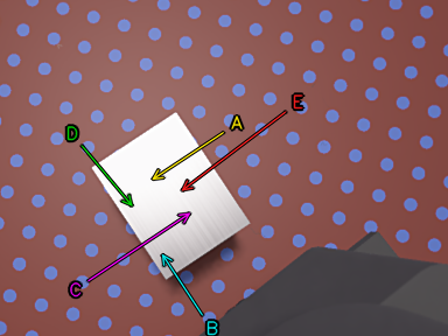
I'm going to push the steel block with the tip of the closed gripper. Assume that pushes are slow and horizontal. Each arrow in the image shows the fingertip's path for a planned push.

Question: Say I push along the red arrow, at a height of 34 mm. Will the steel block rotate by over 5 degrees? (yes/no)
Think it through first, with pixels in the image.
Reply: The push goes from (285, 112) to (182, 189).
In the image, it goes mostly left.
The center of mass is at (170, 199).
The push's line passes through the center of mass.
Pushing left, through the center of mass, slides it with almost no turn.
Answer: no
